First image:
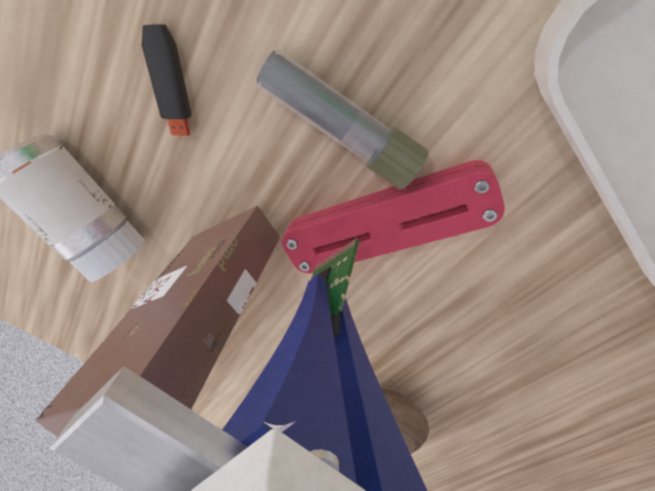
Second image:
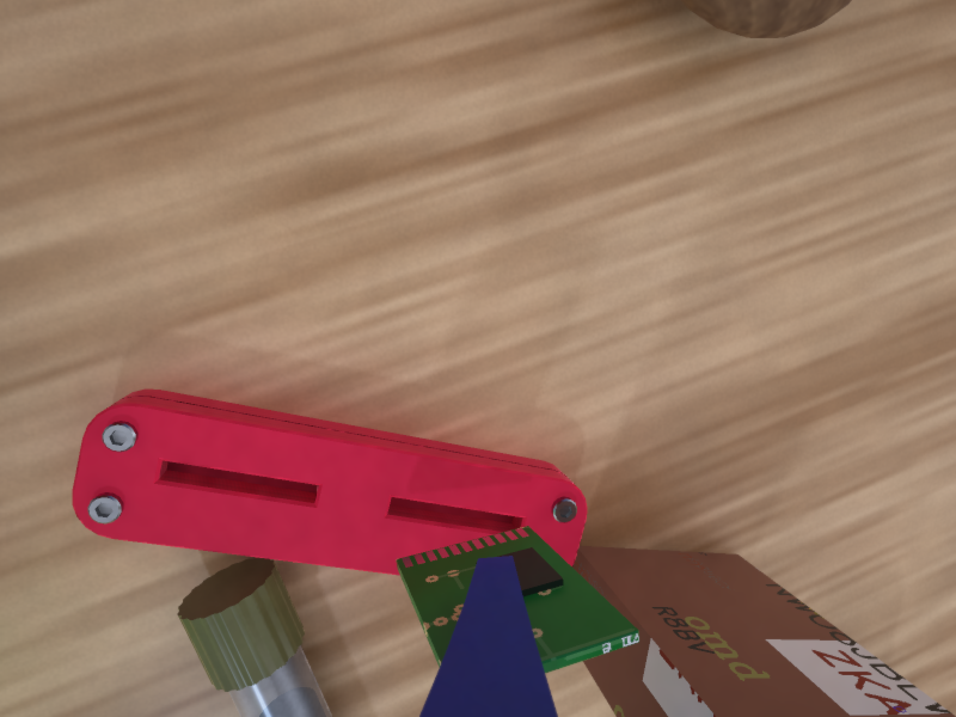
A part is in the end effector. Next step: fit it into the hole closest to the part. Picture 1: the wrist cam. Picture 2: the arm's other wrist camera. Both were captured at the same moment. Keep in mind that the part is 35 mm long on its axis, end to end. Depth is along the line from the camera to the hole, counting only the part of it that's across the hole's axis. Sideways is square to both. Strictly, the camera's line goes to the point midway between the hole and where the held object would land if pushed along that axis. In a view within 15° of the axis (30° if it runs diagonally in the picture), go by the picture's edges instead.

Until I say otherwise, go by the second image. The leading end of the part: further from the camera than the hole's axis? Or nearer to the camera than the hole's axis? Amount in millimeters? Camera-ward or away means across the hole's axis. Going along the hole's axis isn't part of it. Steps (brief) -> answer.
The second image: leading end at [464, 545], hole at [457, 517]
The first image: leading end at [336, 253], hole at [341, 244]
Let g be the gap along the axis, d the offset away from the second image's camera, and s the offset to the right in the second image
s ≈ -0.9 mm
In the second image it looks 4.8 mm out along the axis: 0.43 g + 0.9 d + 0.01 s = 4.8
In the first image it looks 3.8 mm out along the axis: 0.57 g - 0.24 d + 0.78 s = 3.8
Solving: g = 8.4 mm, d = 1.3 mm
Final answer: Further, 1.3 mm
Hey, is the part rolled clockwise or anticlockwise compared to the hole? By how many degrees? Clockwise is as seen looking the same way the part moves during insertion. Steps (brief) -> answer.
Across its leading end, its midline runs from [396, 563] to [528, 529]
Matched to the hole, that would run from [397, 538] to [526, 552]
So it's rolled about 21° anticlockwise
Final answer: Anticlockwise, 21°
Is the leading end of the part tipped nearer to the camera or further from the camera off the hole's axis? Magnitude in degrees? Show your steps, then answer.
If it were straight, the part would be seen about 28° from end-on
It's seen about 28° from end-on
Its tail end leans 28 - 28 = 0°
Final answer: 0°
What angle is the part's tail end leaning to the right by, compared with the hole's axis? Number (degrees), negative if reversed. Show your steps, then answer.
Leading end at [464, 545]
30 mm back along its center line: [534, 641]
If it were straight, that would be at [512, 656]
The difference has a component of 25.8 px to the right
At about 8.22 px/mm, that's 25.8 / 8.22 = 3.1 mm
Its tail end leans asin(3.1 / 30) = 6° that way, so its leading end points to the left
Final answer: +6
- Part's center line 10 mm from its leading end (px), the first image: [331, 270]
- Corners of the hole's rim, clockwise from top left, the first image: [313, 249], [368, 233], [371, 239], [316, 255]
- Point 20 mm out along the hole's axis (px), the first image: [333, 274]
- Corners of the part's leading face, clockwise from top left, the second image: [395, 558], [527, 525], [528, 533], [396, 567]
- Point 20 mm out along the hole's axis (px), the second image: [481, 571]
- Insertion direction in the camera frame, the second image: [-0.22, -0.15, 0.96]
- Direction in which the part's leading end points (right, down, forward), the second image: [-0.31, -0.10, 0.95]
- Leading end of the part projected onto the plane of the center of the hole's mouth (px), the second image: [455, 525]
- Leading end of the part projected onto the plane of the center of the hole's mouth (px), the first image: [340, 241]
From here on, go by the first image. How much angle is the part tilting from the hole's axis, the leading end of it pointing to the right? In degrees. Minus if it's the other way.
+1
